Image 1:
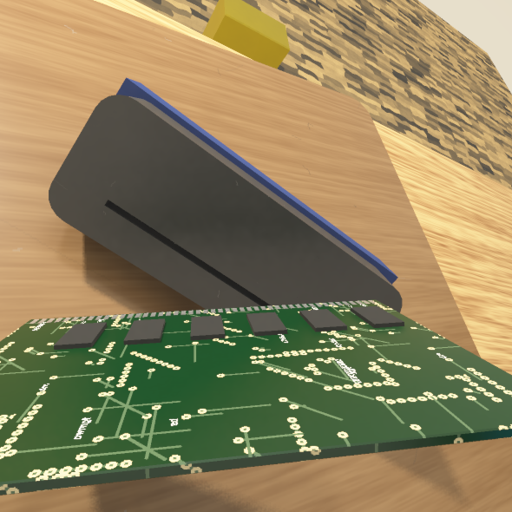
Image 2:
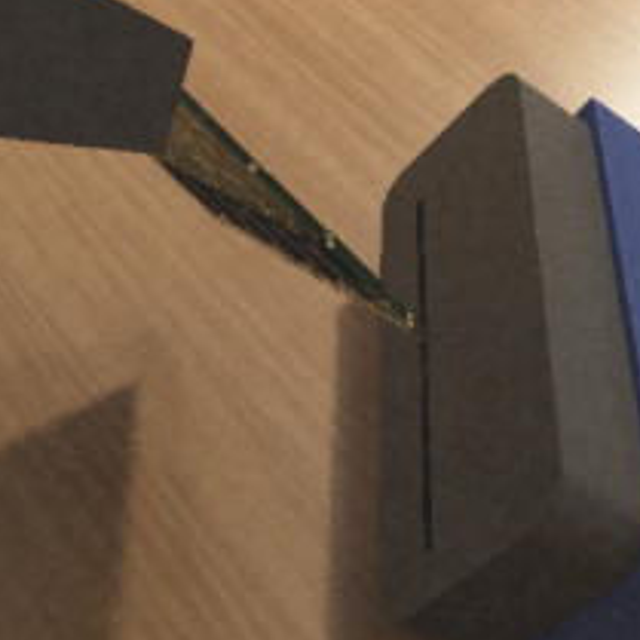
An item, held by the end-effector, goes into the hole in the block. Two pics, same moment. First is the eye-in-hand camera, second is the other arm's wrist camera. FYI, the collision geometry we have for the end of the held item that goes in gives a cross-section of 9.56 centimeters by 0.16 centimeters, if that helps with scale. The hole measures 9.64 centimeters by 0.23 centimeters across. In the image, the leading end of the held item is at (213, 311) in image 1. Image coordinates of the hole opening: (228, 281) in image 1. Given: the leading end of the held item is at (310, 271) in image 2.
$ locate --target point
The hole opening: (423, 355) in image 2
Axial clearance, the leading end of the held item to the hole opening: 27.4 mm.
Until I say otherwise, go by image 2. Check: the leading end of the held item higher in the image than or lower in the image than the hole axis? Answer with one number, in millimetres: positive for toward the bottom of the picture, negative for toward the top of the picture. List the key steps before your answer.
Leading end at (310, 271), hole at (423, 355)
Gap along the axis ≈ 27.4 mm
Pushed straight in, it lands at (423, 338)
Its miss has a component of 14.3 px toward the top of the picture
Scale that way ≈ 5.17 px/mm
Offset = 14.3 / 5.17 = 2.8 mm
Answer: -2.8
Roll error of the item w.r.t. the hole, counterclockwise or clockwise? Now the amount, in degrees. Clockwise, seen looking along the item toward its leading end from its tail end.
counterclockwise, 36 deg
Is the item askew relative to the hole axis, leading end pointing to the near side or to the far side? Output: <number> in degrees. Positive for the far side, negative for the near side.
6
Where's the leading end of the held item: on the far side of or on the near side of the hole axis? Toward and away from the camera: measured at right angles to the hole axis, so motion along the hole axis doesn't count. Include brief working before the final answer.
Image 2: leading end at (310, 271), hole at (423, 355)
Image 1: leading end at (213, 311), hole at (228, 281)
Let g be the gap along the axis, d the offset away from image 2's camera, and s the offset downward in image 2
s ≈ -2.8 mm
In image 2 it looks 26.2 mm out along the axis: 0.89 g + 0.45 d = 26.2
In image 1 it looks -3.9 mm across the axis (right is positive): -1.0 d + 0.04 s = -3.9
Solving: g = 27.5 mm, d = 3.8 mm
Answer: far side
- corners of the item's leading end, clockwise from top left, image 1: (40, 318), (367, 300), (367, 305), (41, 324)
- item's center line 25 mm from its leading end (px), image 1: (218, 343)
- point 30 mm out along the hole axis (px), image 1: (227, 324)
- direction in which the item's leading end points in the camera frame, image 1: [-0.14, -0.12, 0.98]
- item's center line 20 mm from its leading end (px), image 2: (239, 202)
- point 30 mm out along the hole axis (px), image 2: (298, 281)
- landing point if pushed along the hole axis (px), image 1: (217, 274)
